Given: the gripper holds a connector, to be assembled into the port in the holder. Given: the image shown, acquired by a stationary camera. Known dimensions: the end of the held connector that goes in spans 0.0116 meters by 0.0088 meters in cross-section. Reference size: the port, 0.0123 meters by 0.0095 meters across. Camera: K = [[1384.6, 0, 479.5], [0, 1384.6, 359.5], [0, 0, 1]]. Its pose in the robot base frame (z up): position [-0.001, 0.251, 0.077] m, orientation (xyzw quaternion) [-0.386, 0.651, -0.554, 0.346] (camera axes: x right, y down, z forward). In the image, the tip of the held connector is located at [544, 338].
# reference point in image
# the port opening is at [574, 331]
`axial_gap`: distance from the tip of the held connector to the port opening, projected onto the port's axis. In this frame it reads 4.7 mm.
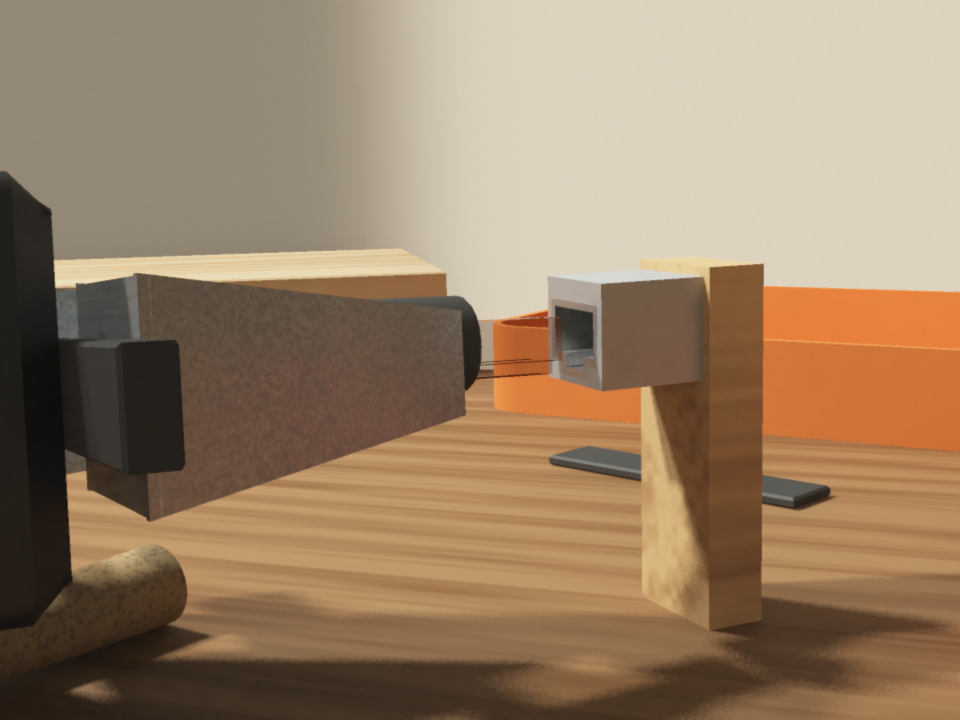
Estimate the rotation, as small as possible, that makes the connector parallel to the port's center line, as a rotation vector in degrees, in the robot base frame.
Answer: [-2, 0, -2]
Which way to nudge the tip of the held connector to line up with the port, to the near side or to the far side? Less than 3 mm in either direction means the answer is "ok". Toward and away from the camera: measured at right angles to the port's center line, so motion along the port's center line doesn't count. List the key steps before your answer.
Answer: Tip at [544, 338], port at [574, 331]
Gap along the axis ≈ 4.7 mm
Pushed straight in, it lands at [570, 336]
Its miss has a component of 4.1 px to the far side
Scale that way ≈ 3.05 px/mm
Offset = 4.1 / 3.05 = 1.3 mm
=> ok
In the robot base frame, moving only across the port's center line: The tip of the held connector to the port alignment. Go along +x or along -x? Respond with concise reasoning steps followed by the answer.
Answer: Move toward the bottom of the picture ≈ -0.6 mm, along [-0.15, 0.01, -0.99]
Move to the far side ≈ -1.4 mm, along [0.99, -0.04, -0.15]
x: -0.6 × -0.15 + -1.4 × 0.99 = -1.3 mm
=> -x
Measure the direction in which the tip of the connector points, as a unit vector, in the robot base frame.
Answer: [-0.01, -1.00, -0.03]
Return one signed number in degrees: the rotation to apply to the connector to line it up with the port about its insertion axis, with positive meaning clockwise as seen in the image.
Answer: 6
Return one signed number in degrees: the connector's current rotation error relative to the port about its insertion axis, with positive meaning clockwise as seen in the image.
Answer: -6
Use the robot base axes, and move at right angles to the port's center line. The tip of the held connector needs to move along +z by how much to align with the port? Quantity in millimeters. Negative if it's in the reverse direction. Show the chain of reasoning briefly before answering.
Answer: Move toward the bottom of the picture ≈ -0.6 mm, along [-0.15, 0.01, -0.99]
Move to the far side ≈ -1.4 mm, along [0.99, -0.04, -0.15]
z: -0.6 × -0.99 + -1.4 × -0.15 = 0.8 mm
=> 0.8
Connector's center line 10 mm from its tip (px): [487, 341]
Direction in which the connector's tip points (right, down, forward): [0.89, -0.06, 0.45]
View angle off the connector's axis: 61°
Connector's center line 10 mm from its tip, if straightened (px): [486, 343]
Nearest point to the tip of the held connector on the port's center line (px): [547, 334]
